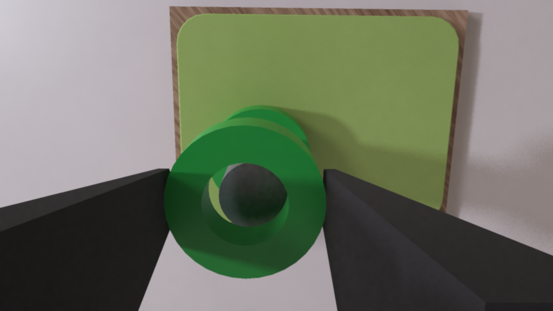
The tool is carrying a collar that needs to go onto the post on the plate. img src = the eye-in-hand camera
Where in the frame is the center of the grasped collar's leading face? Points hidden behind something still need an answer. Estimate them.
(248, 189)

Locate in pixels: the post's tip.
(254, 196)

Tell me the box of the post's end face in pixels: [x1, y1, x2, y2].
[218, 162, 290, 229]

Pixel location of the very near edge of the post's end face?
(260, 162)

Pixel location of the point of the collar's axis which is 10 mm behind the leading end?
(245, 202)

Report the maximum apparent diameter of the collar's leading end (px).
146

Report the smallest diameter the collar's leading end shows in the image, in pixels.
138

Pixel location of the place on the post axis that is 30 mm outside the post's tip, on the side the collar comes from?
(248, 239)

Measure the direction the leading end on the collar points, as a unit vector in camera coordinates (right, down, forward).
[0.00, -0.24, 0.97]

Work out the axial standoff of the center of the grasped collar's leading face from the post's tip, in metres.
0.008

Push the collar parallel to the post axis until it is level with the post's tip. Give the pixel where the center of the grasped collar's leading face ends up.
(249, 181)

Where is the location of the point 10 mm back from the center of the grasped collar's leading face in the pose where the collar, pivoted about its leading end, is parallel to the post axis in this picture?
(245, 202)

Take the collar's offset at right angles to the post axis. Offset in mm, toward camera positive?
4 mm

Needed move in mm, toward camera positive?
-4 mm

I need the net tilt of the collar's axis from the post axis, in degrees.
0.0
